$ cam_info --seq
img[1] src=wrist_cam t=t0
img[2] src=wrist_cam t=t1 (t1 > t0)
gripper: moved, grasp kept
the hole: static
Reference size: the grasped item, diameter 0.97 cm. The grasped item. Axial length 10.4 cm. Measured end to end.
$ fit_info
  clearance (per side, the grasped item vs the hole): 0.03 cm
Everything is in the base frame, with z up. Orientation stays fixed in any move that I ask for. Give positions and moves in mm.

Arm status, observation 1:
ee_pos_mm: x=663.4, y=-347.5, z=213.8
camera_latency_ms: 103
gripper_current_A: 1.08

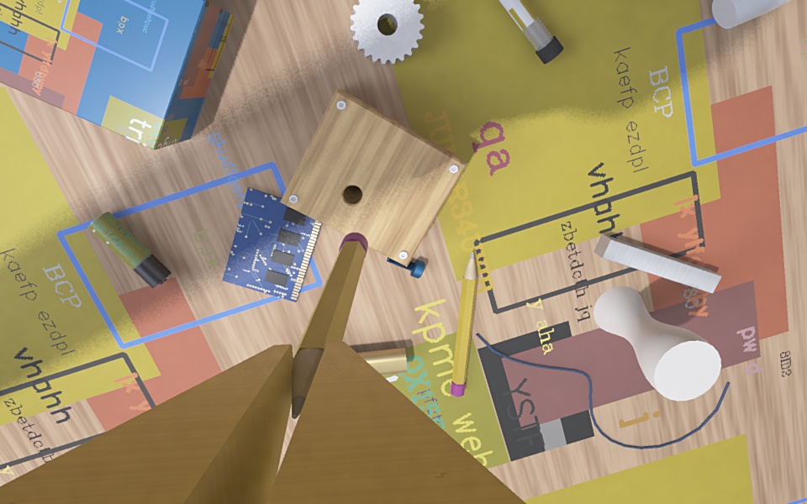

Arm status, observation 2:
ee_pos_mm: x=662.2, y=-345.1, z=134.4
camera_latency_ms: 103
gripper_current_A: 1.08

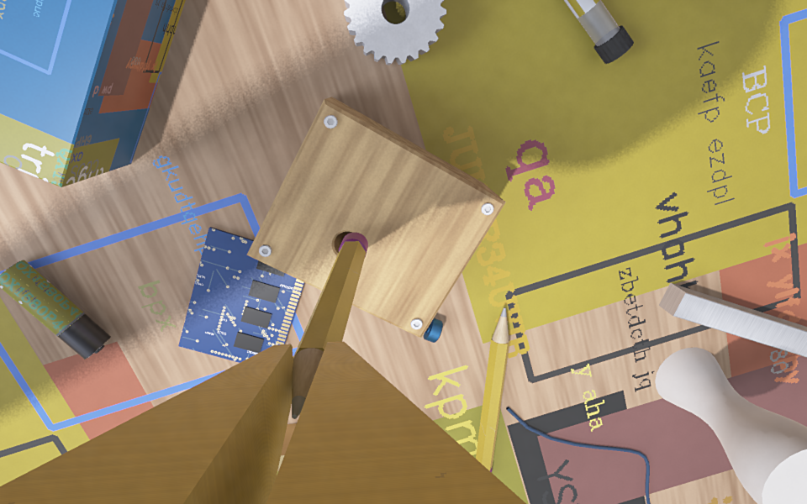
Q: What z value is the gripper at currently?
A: 134.4

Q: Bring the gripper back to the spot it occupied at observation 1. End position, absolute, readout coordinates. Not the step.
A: x=663.4, y=-347.5, z=213.8
